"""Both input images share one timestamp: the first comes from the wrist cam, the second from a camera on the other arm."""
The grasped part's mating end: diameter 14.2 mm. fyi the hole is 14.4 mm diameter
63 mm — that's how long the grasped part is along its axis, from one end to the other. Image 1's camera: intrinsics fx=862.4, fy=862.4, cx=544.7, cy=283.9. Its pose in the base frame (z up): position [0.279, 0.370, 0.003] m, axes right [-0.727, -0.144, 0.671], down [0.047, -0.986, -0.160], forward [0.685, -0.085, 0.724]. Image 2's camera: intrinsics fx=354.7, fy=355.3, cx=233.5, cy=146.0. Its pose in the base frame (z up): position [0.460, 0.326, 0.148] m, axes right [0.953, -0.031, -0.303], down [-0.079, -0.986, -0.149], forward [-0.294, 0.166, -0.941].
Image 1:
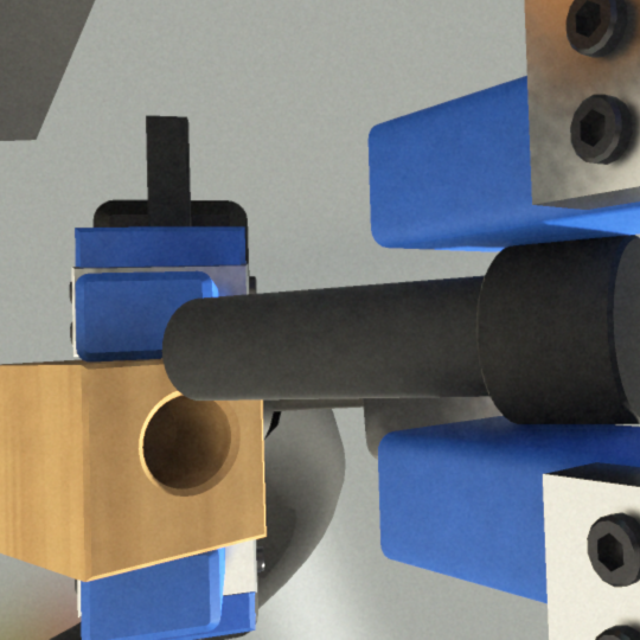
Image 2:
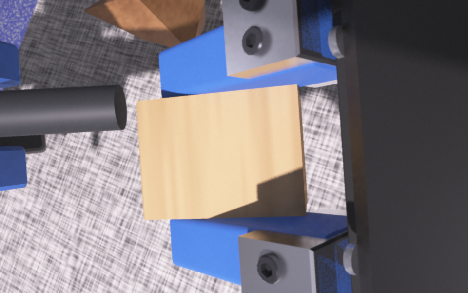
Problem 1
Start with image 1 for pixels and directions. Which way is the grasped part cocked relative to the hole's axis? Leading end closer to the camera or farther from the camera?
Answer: closer
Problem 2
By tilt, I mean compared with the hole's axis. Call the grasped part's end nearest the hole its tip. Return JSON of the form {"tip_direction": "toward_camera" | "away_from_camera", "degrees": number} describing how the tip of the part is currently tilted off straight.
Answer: {"tip_direction": "toward_camera", "degrees": 14}
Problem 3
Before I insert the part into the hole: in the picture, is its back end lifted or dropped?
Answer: Lifted
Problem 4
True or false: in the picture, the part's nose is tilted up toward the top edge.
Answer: False
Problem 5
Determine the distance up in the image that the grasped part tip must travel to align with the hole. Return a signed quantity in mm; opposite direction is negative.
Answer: -13.3
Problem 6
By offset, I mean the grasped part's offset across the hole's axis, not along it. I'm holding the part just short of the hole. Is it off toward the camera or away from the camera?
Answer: It's off toward the camera.
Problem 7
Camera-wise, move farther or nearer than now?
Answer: Farther
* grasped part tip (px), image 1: (203, 349)
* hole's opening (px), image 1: (192, 441)
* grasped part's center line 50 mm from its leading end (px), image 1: (532, 333)
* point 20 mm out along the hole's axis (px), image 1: (268, 449)
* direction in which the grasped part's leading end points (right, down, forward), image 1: [-0.91, 0.07, 0.41]
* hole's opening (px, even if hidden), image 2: (159, 150)
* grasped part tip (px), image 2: (120, 107)
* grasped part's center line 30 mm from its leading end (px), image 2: (23, 112)
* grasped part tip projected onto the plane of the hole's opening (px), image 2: (164, 103)
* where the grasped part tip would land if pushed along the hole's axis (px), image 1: (150, 350)
